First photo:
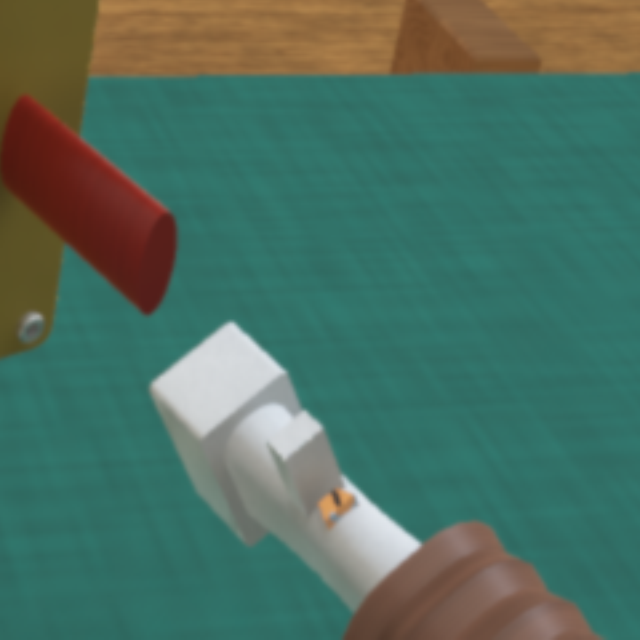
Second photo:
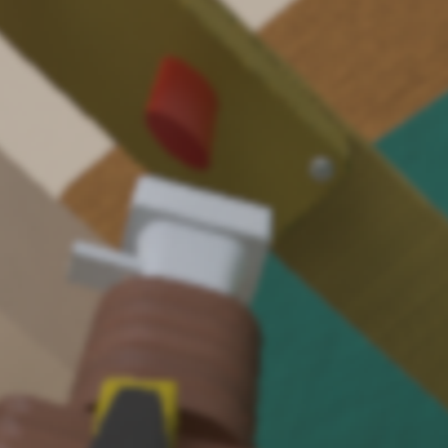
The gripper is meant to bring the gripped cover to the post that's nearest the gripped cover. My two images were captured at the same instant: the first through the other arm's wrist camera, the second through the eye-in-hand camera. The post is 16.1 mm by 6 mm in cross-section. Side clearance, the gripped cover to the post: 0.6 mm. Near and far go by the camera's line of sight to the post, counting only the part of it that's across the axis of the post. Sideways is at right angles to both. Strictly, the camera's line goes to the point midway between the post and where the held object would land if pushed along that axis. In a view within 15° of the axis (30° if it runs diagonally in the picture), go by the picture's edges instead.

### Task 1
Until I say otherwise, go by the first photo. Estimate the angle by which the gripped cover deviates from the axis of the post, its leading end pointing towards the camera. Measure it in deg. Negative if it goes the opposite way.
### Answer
-1
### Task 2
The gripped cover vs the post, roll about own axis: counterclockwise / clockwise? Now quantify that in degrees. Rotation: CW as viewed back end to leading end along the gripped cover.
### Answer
counterclockwise, 30°
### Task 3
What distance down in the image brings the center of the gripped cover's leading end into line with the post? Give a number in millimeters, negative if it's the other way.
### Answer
-8.8
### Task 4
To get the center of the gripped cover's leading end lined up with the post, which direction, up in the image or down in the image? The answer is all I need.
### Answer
up
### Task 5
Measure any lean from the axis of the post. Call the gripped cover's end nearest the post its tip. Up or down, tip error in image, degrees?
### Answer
Up 2°
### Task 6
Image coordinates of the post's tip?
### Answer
(157, 264)
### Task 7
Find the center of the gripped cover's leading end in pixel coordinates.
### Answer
(213, 408)
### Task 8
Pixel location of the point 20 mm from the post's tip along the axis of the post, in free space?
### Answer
(255, 350)
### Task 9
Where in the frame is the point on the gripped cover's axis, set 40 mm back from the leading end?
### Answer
(434, 630)
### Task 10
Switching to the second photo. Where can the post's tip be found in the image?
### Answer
(177, 141)
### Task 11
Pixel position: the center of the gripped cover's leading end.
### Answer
(197, 225)
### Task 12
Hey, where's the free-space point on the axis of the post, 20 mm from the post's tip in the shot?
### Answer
(167, 184)
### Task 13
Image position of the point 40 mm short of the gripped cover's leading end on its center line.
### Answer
(173, 352)
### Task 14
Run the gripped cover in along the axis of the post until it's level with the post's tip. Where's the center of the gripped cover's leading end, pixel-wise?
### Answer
(203, 184)
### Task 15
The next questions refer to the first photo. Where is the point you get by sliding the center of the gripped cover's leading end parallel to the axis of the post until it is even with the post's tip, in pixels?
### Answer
(130, 330)
